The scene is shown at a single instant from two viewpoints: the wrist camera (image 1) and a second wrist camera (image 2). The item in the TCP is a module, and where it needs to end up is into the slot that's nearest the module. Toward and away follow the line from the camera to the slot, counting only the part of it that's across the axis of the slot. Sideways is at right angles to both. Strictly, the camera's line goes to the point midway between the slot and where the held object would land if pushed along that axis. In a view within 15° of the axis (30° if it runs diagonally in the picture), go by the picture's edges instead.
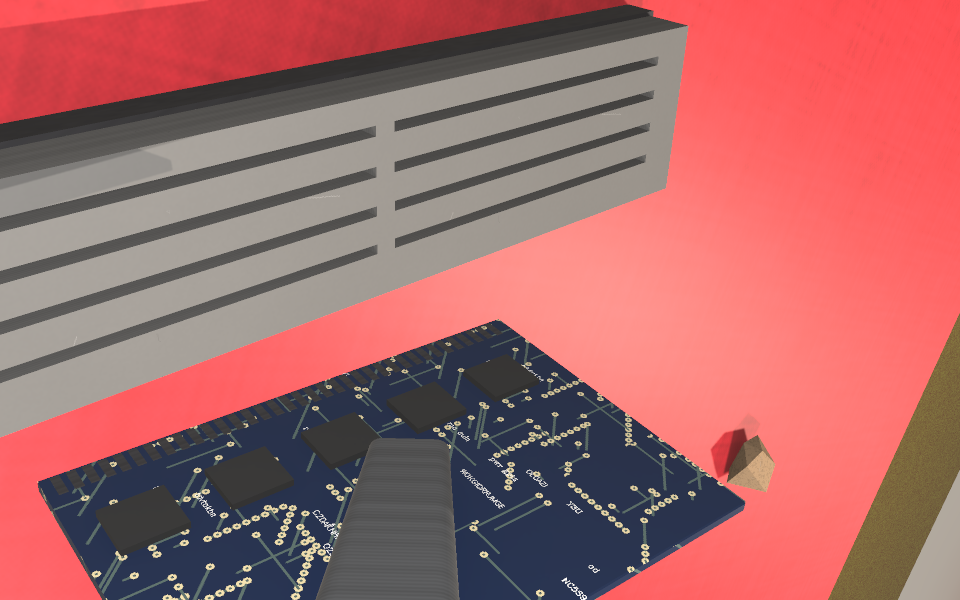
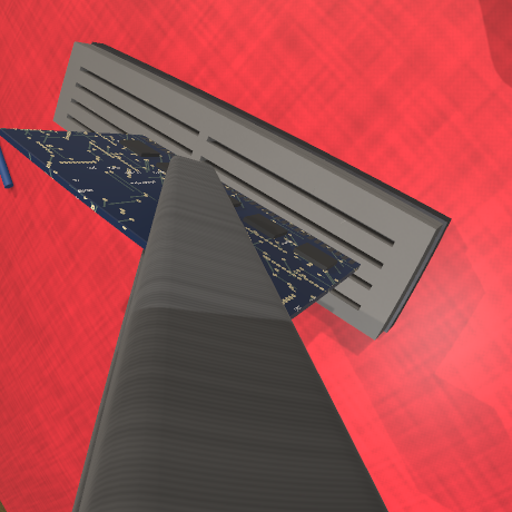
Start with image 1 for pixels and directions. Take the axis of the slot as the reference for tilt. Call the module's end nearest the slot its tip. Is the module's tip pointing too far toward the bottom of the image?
No
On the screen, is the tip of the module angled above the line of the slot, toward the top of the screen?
Yes
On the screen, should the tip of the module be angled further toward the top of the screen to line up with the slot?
No
